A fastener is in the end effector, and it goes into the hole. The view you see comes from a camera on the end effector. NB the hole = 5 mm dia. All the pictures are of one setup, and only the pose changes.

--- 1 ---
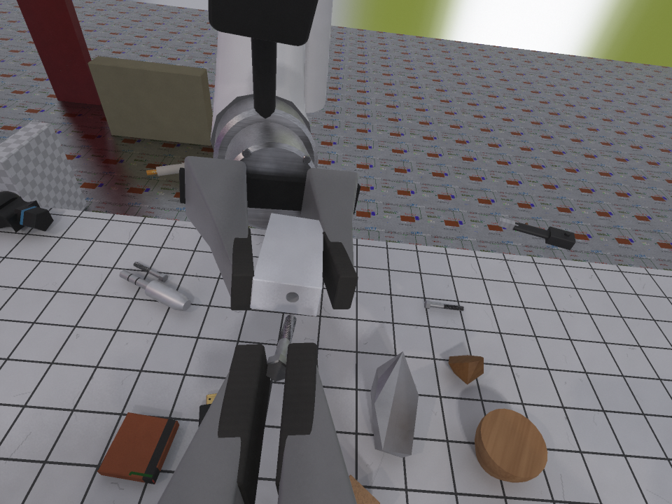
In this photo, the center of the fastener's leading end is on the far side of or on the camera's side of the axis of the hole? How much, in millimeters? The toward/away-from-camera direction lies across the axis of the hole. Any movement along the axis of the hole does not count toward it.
Far side, 1 mm

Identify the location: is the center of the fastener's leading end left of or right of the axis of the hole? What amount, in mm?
0 mm

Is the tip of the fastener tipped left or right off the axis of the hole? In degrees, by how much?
Right, 4 degrees

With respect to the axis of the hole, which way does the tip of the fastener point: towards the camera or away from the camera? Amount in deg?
Away, 14 degrees
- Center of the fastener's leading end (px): [290, 319]
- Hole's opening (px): [292, 297]
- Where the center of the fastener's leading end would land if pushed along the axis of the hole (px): [293, 300]
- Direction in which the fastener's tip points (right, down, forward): [0.01, -0.29, 0.96]
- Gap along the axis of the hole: 11 mm

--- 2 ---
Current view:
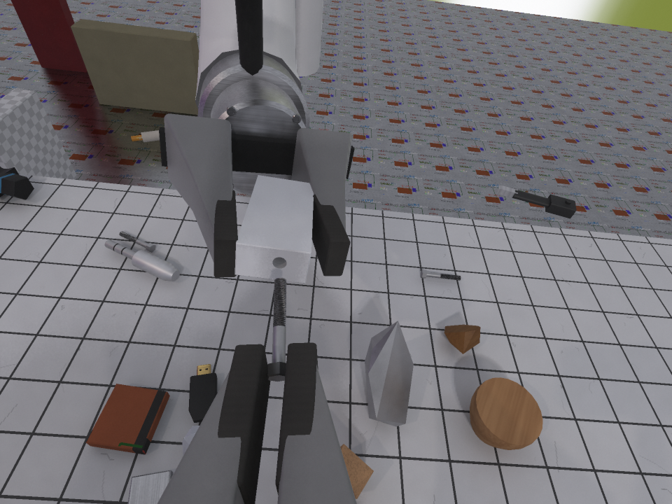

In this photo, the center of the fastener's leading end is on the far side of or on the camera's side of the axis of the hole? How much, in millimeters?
Camera's side, 1 mm

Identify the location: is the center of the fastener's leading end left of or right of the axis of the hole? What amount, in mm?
Right, 1 mm

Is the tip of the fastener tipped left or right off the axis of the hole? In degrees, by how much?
Left, 6 degrees

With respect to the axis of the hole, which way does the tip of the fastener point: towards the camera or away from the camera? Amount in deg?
Towards, 20 degrees
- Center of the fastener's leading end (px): [280, 280]
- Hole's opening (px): [279, 262]
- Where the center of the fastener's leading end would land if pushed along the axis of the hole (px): [283, 260]
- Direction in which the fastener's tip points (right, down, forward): [-0.06, -0.83, 0.56]
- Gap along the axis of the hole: 11 mm

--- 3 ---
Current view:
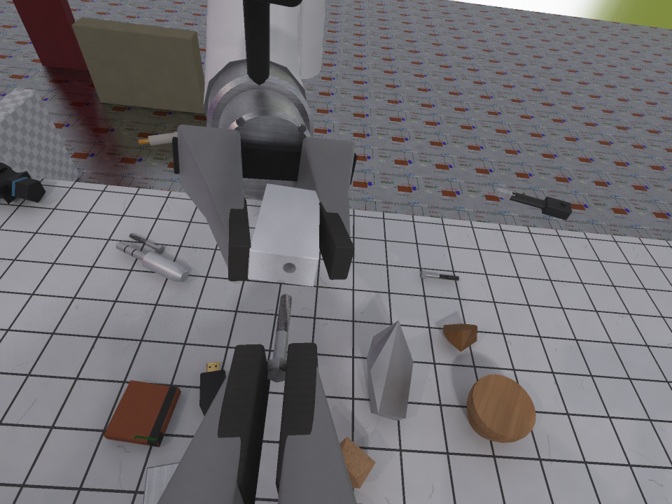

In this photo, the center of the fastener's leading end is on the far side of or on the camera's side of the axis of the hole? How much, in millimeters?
0 mm

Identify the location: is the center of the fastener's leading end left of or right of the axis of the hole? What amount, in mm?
0 mm

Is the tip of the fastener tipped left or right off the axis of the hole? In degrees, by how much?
0 degrees

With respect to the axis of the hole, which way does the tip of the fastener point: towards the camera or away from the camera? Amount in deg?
0 degrees
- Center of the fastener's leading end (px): [286, 297]
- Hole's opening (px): [289, 268]
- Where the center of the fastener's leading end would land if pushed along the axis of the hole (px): [289, 268]
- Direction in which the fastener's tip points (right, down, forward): [-0.03, -0.59, 0.81]
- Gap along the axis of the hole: 17 mm

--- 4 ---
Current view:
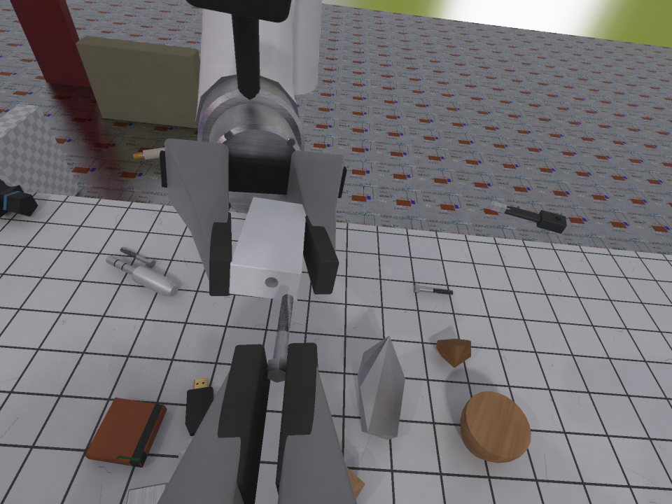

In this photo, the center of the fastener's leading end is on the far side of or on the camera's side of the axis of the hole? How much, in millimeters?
Camera's side, 3 mm

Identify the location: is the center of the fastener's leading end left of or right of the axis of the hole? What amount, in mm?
Right, 6 mm

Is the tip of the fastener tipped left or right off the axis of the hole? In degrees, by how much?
Right, 1 degree

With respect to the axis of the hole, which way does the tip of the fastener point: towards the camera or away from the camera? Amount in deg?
Towards, 2 degrees
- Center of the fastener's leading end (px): [287, 297]
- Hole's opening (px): [271, 282]
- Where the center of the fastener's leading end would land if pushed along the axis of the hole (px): [290, 277]
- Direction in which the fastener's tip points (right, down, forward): [-0.01, -0.59, 0.81]
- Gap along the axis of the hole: 11 mm

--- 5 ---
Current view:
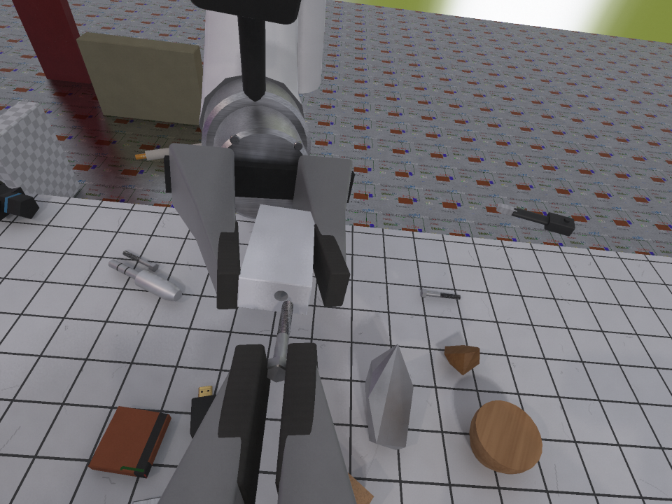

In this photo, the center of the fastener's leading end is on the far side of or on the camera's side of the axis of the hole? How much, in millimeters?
Camera's side, 1 mm

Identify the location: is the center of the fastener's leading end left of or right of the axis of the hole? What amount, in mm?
Right, 3 mm

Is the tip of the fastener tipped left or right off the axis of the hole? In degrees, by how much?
Right, 1 degree

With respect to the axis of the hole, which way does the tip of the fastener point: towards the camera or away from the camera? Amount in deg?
Away, 5 degrees
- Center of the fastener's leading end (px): [287, 304]
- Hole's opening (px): [281, 296]
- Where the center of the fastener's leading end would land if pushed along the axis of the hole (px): [288, 295]
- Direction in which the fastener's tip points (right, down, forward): [-0.02, -0.49, 0.87]
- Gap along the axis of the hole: 5 mm
